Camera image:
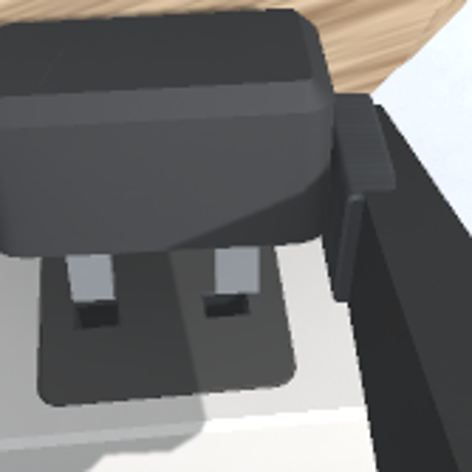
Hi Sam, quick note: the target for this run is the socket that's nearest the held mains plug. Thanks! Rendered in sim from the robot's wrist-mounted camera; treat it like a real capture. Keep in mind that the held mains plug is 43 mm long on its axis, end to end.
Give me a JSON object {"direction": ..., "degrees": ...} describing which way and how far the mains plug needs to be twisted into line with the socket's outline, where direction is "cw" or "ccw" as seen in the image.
{"direction": "ccw", "degrees": 2}
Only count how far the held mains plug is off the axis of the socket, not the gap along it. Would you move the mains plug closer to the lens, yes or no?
No
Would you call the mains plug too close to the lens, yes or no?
Yes
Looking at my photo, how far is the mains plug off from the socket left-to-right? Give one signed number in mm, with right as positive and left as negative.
+1 mm
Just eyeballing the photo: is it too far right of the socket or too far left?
It's too far right.
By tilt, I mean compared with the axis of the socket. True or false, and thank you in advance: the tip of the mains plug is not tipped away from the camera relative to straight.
True
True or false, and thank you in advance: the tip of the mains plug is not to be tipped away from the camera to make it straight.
False
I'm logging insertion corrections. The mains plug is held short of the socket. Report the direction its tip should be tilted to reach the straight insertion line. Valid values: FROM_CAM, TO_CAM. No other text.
FROM_CAM
